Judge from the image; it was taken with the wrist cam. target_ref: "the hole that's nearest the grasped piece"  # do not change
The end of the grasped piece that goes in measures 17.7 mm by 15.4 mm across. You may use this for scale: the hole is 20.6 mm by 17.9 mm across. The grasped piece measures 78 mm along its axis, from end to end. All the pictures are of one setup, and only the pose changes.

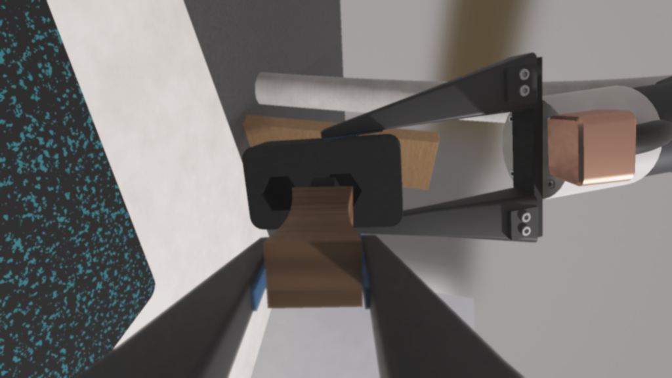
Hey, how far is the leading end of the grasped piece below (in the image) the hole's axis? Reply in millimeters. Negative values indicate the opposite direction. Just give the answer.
-4.9
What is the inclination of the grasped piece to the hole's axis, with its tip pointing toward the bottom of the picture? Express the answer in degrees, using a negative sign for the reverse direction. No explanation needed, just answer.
1
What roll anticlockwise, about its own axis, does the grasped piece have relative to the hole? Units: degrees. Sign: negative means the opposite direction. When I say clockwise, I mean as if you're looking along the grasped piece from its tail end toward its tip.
-3
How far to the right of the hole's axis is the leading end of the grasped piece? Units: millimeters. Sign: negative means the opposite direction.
-3.3
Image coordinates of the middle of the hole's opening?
x=341, y=191

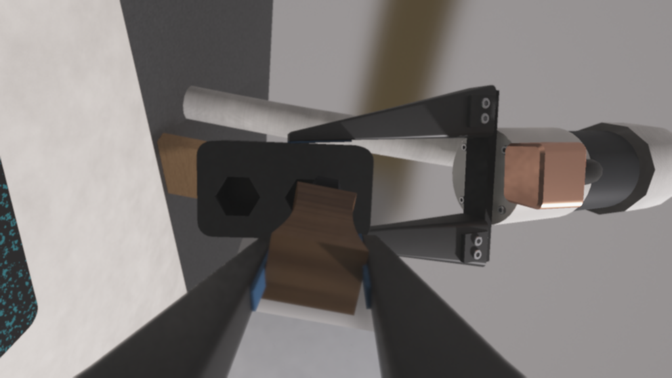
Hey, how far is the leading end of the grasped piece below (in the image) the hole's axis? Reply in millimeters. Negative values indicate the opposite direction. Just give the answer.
-3.7
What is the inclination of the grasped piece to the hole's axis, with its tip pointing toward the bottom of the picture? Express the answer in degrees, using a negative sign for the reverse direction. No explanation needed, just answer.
-5
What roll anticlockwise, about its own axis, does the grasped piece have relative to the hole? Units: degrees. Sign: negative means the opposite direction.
-9
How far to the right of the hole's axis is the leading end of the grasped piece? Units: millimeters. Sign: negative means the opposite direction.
8.0
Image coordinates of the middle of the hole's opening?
x=307, y=198

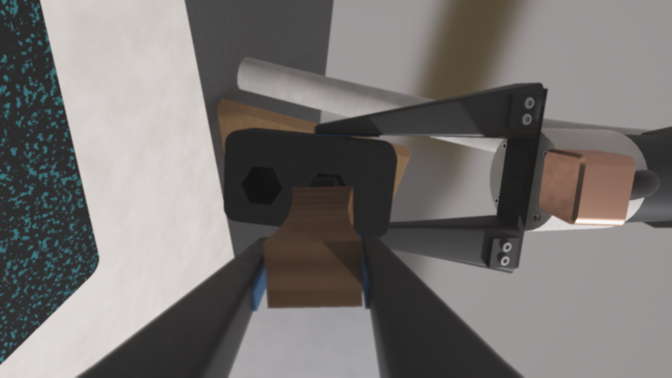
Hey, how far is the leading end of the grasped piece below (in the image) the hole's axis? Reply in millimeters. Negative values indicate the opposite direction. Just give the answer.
-2.3
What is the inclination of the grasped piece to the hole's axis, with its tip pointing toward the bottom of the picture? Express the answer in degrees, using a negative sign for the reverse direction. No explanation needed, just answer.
-1
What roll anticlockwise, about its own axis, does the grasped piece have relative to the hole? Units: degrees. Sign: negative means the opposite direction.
6
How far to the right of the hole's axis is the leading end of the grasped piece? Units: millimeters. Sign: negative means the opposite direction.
0.2
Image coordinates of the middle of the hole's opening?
x=327, y=193

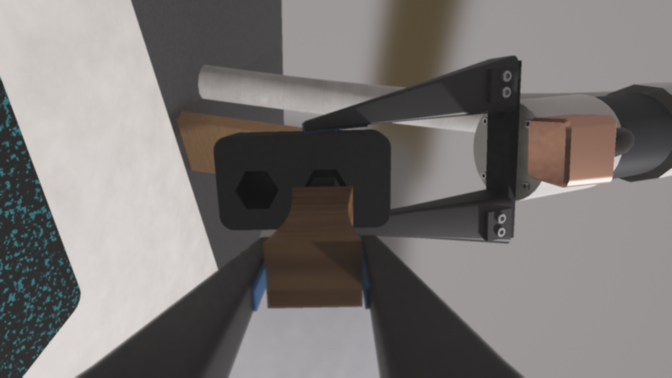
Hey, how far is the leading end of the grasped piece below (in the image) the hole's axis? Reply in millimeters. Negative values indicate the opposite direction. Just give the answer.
0.0
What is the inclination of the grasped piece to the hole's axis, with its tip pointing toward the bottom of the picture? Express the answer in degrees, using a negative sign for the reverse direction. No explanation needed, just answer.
0
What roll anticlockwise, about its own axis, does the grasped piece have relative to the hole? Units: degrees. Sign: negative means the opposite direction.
0
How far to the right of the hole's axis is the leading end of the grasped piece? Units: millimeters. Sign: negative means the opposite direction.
0.0
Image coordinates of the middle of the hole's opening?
x=325, y=188
